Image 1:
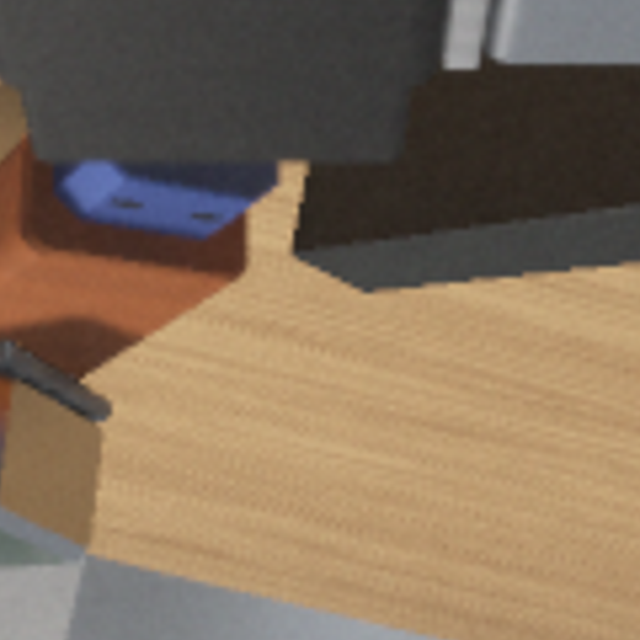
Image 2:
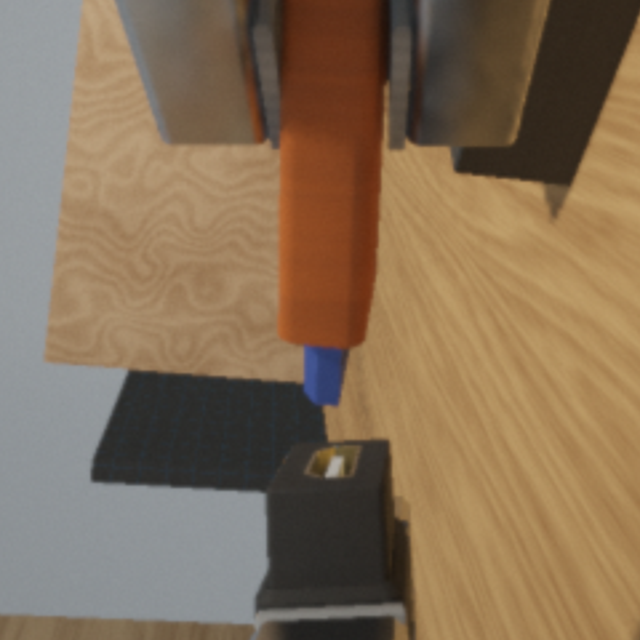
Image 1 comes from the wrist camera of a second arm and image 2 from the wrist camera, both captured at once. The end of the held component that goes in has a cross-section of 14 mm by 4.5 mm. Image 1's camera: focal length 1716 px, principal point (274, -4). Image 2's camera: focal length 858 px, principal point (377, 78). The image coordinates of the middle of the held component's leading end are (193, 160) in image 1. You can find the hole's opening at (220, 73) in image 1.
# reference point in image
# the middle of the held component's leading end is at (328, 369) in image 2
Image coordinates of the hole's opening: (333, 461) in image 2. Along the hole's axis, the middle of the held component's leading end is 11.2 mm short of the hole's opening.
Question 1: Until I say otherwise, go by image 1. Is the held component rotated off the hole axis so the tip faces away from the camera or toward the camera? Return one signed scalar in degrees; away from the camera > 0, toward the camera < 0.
-10
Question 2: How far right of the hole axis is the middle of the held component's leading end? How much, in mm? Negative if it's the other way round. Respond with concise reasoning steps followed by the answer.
Tip at (193, 160), hole at (220, 73)
Gap along the axis ≈ 11.2 mm
Pushed straight in, it lands at (186, 72)
Its miss has a component of 33.4 px left
Scale that way ≈ 15.65 px/mm
Offset = 33.4 / 15.65 = 2.1 mm
Answer: -2.1
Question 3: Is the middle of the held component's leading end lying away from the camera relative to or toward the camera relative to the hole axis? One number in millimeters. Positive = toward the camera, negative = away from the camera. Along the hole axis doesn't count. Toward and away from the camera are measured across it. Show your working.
Image 1: tip at (193, 160), hole at (220, 73)
Image 2: tip at (328, 369), hole at (333, 461)
Let g be the gap along the axis, d the offset away from image 1's camera, and s the offset to the right in image 1
s ≈ -2.1 mm
In image 1 it looks 5.9 mm out along the axis: 0.54 g - 0.84 d - 0.01 s = 5.9
In image 2 it looks 10.4 mm out along the axis: 0.97 g - 0.04 d + 0.22 s = 10.4
Solving: g = 11.2 mm, d = 0.2 mm
Answer: -0.2
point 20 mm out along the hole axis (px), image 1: (227, 221)
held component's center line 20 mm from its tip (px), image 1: (84, 247)
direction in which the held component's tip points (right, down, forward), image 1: [0.47, -0.41, -0.78]
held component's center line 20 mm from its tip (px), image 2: (332, 223)
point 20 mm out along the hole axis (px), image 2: (325, 295)
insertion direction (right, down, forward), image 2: [0.06, 0.98, -0.19]
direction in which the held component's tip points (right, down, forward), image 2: [-0.04, 0.95, 0.30]
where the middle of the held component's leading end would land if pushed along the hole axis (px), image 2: (332, 465)
